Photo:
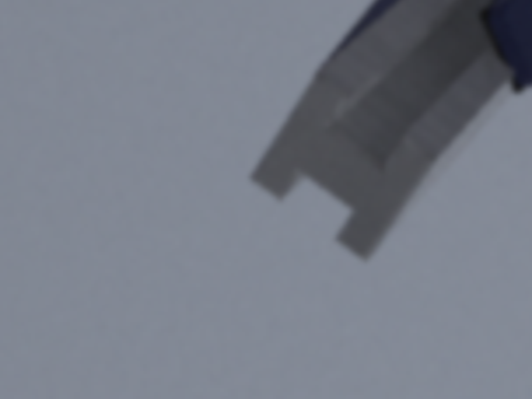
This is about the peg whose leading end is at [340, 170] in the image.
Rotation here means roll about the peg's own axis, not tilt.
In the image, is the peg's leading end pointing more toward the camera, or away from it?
Toward

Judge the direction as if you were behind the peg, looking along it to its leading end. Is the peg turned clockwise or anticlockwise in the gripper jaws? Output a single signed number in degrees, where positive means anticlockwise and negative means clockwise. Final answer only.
-31

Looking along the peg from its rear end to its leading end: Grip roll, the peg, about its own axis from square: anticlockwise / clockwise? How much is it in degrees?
31 degrees clockwise

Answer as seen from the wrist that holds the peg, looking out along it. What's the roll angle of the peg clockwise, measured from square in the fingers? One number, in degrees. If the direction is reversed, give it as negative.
31

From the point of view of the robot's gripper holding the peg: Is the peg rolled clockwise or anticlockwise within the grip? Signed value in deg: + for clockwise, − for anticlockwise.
31
